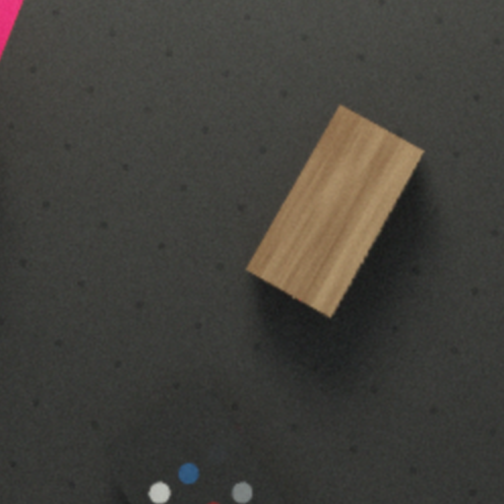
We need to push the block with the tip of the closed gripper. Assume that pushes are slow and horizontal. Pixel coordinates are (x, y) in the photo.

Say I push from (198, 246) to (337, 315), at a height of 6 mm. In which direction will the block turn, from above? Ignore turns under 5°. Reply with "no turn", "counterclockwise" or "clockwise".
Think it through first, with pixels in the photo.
In the photo, it goes mostly right.
The center of mass is at (335, 212).
The push's line passes below the center of mass.
Pushing right, below the center of mass, turns it counterclockwise.
Answer: counterclockwise
